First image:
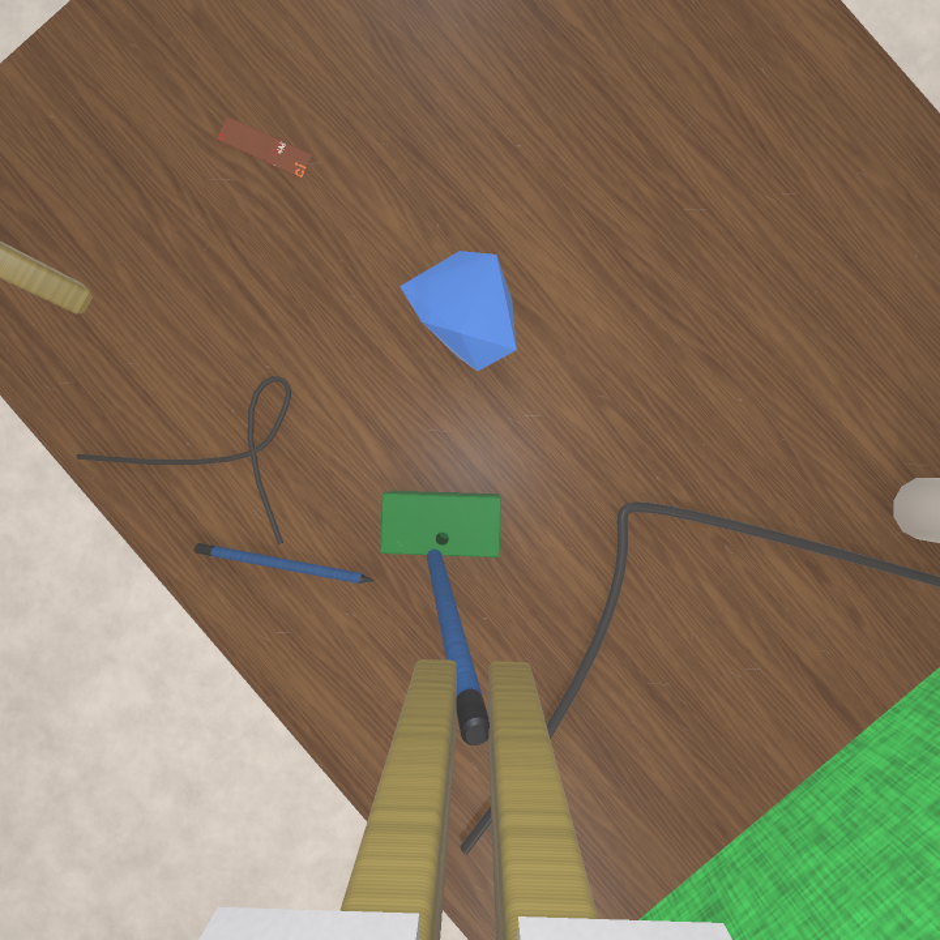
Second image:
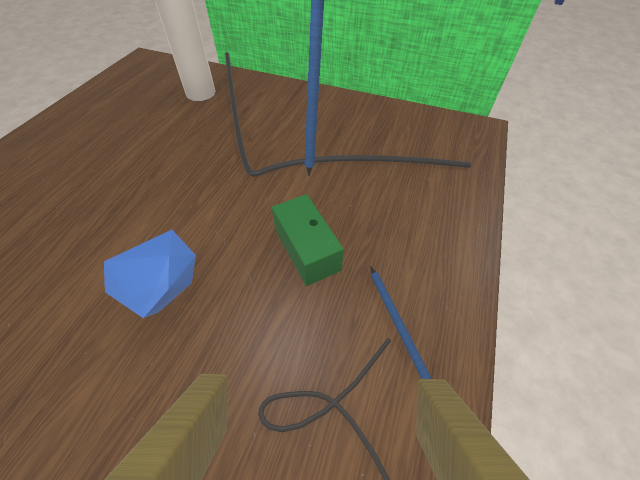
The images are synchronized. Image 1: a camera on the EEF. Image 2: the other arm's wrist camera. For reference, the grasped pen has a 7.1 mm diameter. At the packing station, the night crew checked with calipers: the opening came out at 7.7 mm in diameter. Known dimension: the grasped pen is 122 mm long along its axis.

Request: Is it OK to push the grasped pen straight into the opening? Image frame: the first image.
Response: No. Swing the grasped pen's rear end 10.0° left and 9.5° toward the top of the picture, pivoting on its leading end. Shift the grasped pen 3.4 mm toward the bottom of the picture. Then push it straight in.
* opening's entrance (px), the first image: (442, 538)
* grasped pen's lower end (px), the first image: (432, 549)
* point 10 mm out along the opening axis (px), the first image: (440, 541)
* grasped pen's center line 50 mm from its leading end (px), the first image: (443, 595)
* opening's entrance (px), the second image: (313, 222)
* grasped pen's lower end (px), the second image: (308, 176)
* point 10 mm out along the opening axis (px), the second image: (313, 214)
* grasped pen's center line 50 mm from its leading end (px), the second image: (312, 108)
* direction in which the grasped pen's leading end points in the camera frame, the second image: [-0.07, 0.76, 0.64]
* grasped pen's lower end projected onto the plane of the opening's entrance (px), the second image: (310, 224)
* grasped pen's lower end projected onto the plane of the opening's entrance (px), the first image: (441, 533)

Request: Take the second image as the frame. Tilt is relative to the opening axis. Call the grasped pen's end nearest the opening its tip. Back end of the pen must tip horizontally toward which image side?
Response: Left

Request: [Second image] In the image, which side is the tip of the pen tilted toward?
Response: Left
